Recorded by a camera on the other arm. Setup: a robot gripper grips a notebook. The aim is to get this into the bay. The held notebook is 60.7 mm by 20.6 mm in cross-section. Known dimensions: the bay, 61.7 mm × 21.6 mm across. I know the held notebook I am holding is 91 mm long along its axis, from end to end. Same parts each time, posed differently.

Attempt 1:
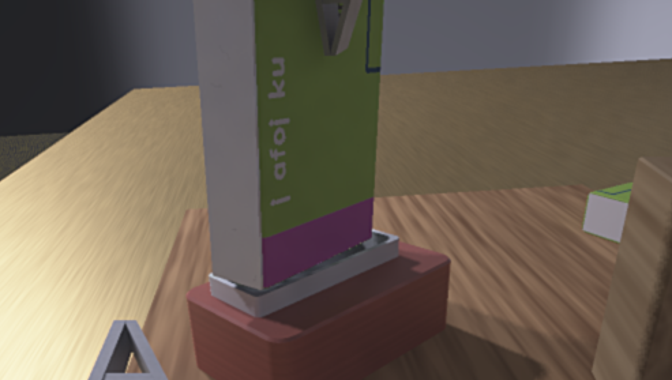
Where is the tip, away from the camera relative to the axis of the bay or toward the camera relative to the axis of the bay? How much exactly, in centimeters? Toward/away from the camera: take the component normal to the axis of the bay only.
0.43 cm toward
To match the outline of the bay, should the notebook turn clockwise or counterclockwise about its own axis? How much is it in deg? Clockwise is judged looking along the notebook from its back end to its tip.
11° clockwise
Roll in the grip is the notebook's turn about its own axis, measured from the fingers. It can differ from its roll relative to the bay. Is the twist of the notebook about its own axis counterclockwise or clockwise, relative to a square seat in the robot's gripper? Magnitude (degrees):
0°

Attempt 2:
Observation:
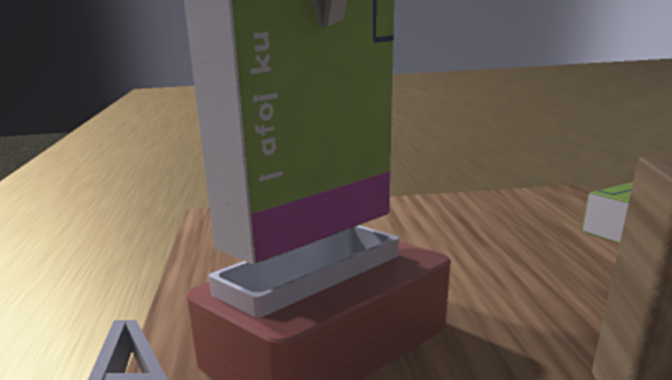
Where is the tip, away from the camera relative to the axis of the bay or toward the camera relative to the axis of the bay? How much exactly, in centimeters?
0.00 cm
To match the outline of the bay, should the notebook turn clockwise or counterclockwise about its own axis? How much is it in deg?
0°

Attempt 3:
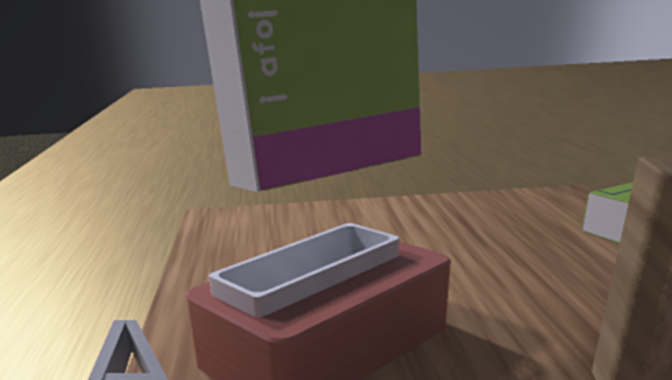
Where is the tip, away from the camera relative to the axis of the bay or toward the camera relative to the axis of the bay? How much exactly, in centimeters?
0.33 cm away
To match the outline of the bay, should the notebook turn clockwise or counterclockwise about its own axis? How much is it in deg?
12° counterclockwise

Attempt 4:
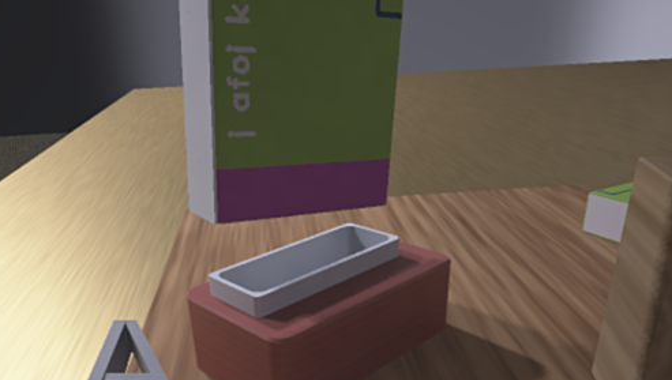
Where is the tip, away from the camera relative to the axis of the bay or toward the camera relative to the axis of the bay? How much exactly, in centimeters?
0.42 cm toward
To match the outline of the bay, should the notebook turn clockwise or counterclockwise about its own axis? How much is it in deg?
11° counterclockwise

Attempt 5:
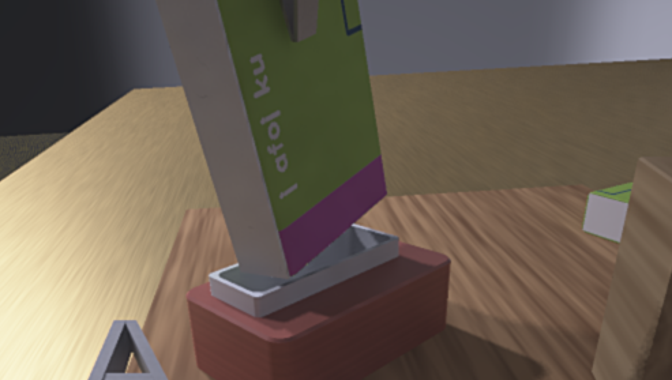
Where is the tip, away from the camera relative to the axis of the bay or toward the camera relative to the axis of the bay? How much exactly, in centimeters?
0.31 cm away
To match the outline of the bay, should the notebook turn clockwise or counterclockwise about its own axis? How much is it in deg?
11° clockwise
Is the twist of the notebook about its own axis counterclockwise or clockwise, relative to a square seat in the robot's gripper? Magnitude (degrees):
22° counterclockwise

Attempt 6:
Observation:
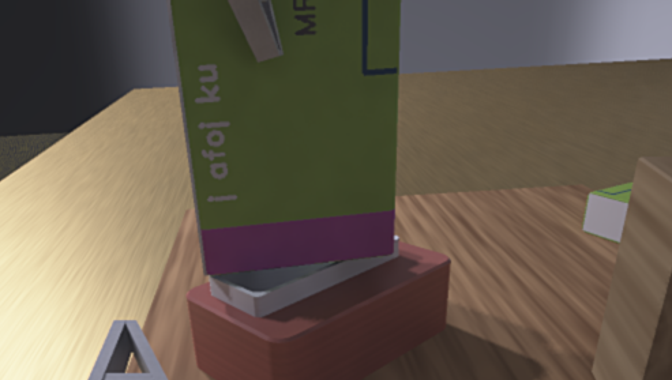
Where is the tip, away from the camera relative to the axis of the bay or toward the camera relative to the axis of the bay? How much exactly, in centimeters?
0.31 cm toward
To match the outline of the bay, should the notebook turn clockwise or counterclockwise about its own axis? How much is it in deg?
33° counterclockwise
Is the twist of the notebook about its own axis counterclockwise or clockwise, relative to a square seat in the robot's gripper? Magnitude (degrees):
24° counterclockwise

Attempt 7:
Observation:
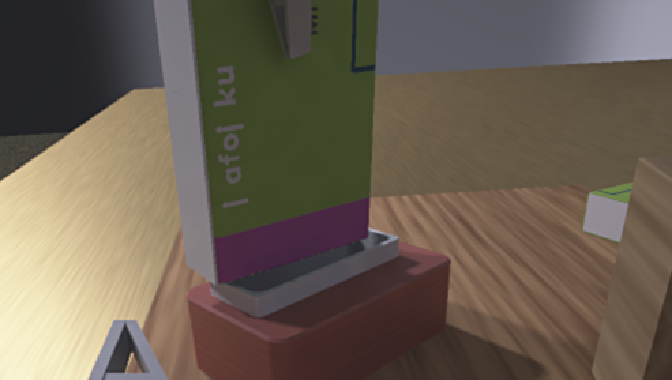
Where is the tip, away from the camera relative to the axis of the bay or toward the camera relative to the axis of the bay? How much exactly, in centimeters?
0.04 cm away
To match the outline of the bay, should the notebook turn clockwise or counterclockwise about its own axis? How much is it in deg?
6° counterclockwise
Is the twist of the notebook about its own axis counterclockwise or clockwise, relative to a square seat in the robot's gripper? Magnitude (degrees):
11° counterclockwise

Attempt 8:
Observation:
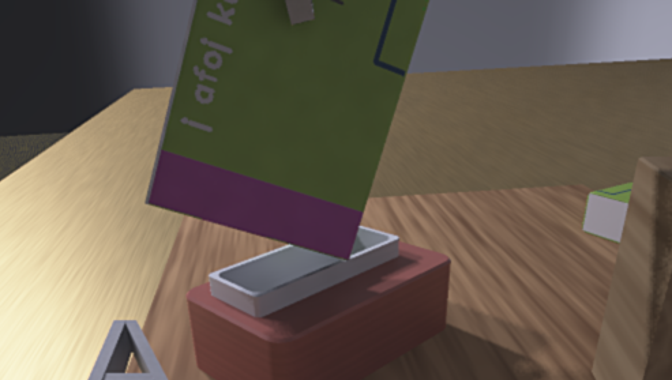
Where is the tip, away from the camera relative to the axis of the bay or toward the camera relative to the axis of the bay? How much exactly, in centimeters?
1.43 cm toward
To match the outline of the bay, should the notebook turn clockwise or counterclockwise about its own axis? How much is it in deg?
31° counterclockwise
